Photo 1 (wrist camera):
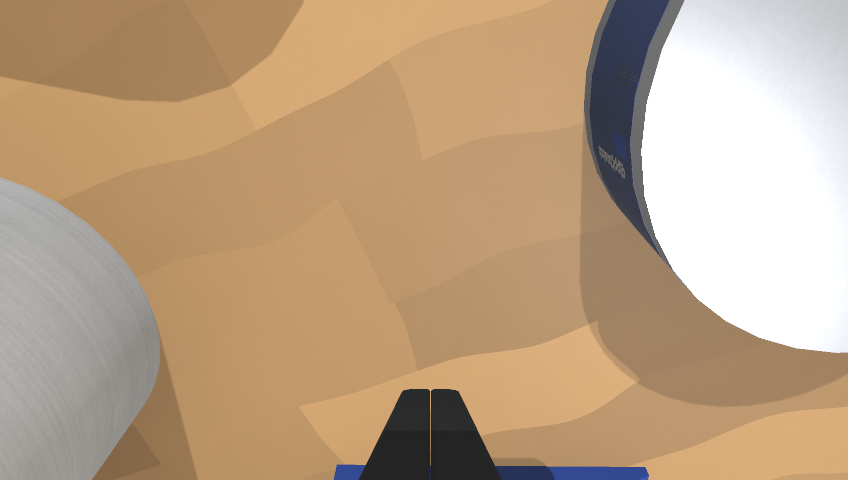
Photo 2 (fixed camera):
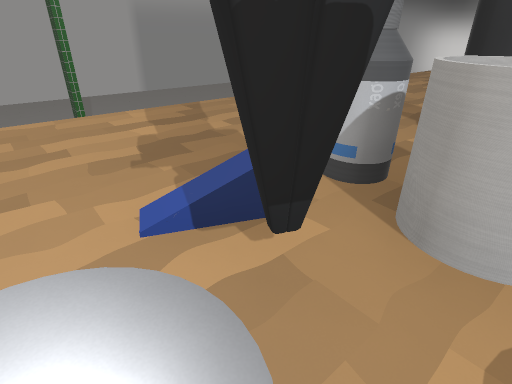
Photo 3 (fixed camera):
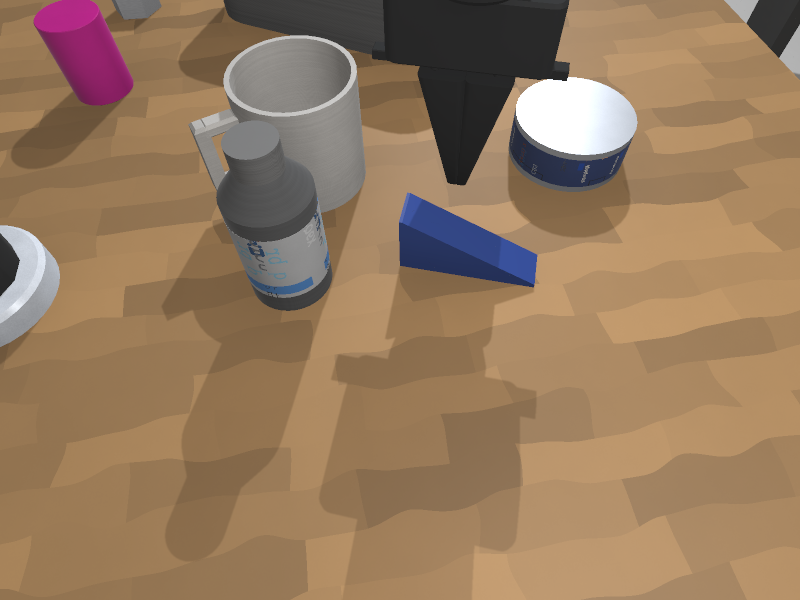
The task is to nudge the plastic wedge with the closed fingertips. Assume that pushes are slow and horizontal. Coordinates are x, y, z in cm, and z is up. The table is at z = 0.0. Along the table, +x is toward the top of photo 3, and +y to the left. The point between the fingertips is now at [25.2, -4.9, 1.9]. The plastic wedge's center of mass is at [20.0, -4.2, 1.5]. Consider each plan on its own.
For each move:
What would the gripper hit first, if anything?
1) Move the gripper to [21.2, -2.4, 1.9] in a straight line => The plastic wedge
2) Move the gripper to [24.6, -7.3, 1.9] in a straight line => Nothing
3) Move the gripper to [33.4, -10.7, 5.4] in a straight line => Nothing
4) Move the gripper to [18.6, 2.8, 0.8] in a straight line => The plastic wedge
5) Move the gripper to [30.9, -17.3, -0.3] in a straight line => The can
